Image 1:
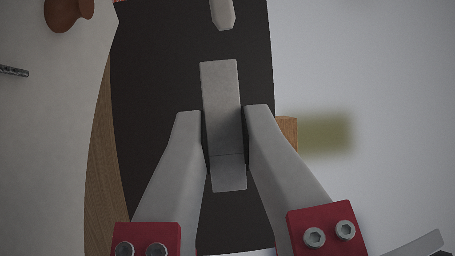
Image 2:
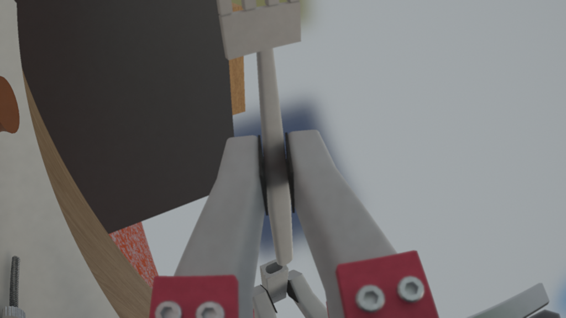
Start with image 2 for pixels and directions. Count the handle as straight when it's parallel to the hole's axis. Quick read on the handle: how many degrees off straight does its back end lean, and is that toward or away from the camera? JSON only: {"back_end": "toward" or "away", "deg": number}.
{"back_end": "toward", "deg": 2}
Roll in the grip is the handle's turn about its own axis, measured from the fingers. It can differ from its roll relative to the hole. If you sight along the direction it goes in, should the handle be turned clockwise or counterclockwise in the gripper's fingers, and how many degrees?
Clockwise, 24 degrees
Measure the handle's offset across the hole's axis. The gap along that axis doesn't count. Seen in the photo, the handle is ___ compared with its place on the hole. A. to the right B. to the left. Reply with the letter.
A
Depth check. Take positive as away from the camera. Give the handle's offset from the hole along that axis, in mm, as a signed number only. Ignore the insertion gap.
-2
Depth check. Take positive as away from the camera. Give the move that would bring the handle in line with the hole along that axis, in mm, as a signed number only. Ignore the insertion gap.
+2
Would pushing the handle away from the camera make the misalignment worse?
No
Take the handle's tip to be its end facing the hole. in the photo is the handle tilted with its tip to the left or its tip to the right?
right
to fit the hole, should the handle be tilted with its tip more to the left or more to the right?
left
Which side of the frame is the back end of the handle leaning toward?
Left
